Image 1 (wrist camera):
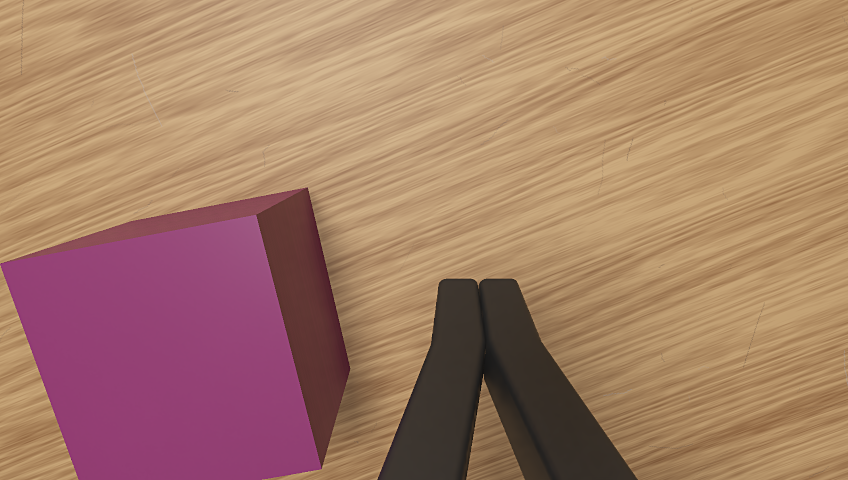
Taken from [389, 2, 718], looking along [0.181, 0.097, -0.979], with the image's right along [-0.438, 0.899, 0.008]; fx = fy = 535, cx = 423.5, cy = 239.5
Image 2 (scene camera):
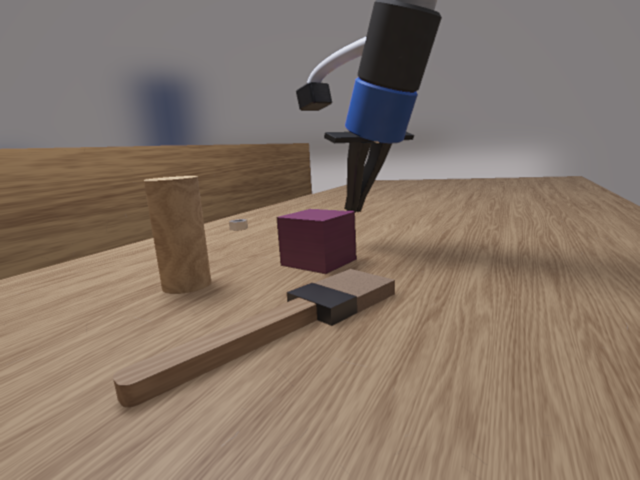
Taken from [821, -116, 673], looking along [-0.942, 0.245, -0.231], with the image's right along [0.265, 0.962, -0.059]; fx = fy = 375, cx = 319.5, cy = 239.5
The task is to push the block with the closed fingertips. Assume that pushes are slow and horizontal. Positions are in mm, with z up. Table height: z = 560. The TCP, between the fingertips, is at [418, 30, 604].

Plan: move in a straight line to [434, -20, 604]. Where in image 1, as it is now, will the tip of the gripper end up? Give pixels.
[240, 269]

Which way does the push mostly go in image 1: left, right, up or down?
left

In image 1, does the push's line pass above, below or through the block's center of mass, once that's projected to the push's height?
Above it

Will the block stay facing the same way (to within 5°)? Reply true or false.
false
